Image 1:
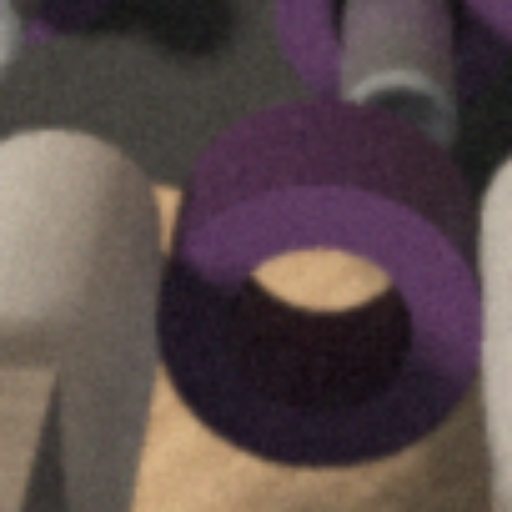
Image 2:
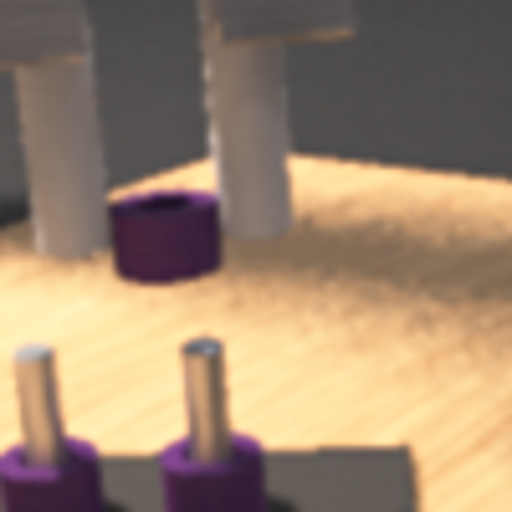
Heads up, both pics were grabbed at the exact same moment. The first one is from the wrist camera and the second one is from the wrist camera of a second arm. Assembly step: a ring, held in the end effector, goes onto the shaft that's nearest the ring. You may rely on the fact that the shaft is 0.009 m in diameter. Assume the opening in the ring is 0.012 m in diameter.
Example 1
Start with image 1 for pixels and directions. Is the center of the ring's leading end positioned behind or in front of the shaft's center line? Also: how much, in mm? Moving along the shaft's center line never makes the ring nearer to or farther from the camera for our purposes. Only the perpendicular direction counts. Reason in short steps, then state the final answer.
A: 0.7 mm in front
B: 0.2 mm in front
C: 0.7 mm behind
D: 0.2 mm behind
Image 1: leading end at [325, 234], shaft at [398, 129]
Image 2: leading end at [169, 269], shaft at [202, 342]
Let g be the gap along the axis, d the offset away from image 1's camera, and s the offset to the right in image 1
s ≈ -5.1 mm
In image 1 it looks 7.3 mm out along the axis: 0.43 g + 0.9 d + 0.03 s = 7.3
In image 2 it looks 14.5 mm out along the axis: 0.94 g - 0.35 d + 0.02 s = 14.5
Solving: g = 15.8 mm, d = 0.7 mm
=> C

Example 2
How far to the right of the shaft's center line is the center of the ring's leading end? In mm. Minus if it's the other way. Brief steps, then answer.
Leading end at [325, 234], shaft at [398, 129]
Gap along the axis ≈ 15.8 mm
Pushed straight on, it lands at [331, 135]
Its miss has a component of 66.4 px to the left
Scale that way ≈ 13.13 px/mm
Offset = 66.4 / 13.13 = 5.1 mm
=> -5.1

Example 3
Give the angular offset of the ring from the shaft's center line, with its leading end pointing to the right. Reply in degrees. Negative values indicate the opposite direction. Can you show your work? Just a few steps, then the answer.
Leading end at [325, 234]
10 mm back along its center line: [321, 307]
If it were straight, that would be at [321, 307]
The difference has a component of 0.0 px to the left
At about 15.33 px/mm, that's 0.0 / 15.33 = 0.0 mm
Its back end leans asin(0.0 / 10) = 0° that way
=> 0
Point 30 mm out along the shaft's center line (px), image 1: [399, 333]
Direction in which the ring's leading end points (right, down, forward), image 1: [0.00, -0.38, 0.92]
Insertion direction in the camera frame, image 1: [0.00, -0.38, 0.92]
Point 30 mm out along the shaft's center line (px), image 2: [189, 193]
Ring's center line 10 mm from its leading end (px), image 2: [164, 218]
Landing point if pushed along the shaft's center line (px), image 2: [176, 346]
